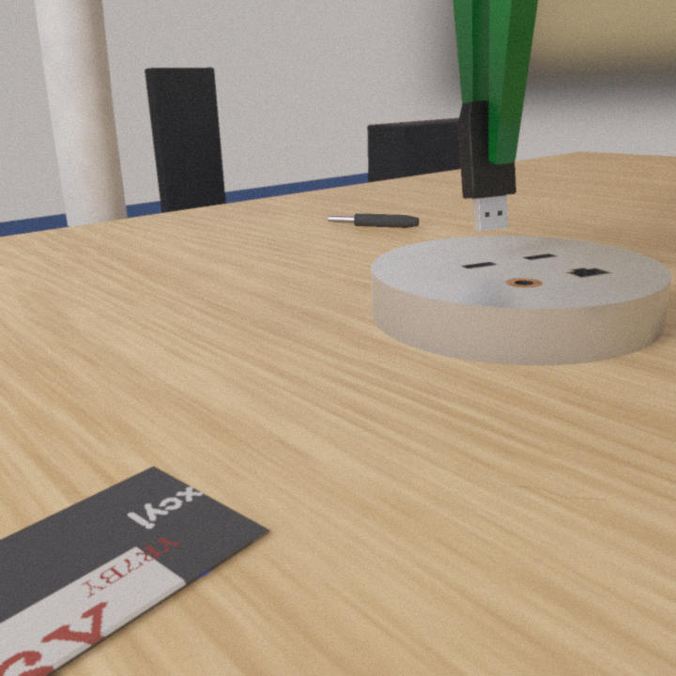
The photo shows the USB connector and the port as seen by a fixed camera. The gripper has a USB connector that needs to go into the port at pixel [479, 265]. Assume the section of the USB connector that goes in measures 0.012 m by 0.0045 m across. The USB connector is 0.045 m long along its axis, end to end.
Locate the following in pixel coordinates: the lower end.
(491, 229)
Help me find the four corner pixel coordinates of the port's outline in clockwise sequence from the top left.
(460, 265), (490, 261), (498, 264), (468, 269)
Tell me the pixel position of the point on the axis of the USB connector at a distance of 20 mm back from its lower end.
(488, 174)
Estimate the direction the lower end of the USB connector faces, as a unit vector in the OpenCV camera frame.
[0.10, 0.98, 0.19]
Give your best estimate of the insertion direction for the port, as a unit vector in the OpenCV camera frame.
[0.03, 0.94, 0.34]
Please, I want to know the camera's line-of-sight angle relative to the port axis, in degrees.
76°
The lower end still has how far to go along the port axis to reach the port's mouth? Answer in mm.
11.1 mm
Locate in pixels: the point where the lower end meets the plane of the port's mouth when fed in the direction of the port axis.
(489, 259)
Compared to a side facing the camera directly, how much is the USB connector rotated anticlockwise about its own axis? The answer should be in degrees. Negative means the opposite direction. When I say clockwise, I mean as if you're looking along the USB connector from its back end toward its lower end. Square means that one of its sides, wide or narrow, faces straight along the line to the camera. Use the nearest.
32
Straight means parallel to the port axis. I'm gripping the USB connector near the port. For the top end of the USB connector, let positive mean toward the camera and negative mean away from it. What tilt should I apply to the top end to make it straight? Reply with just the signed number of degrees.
8
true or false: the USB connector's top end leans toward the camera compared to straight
false
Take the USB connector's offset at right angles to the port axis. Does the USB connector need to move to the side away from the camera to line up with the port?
No
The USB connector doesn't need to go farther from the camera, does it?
No, it doesn't.
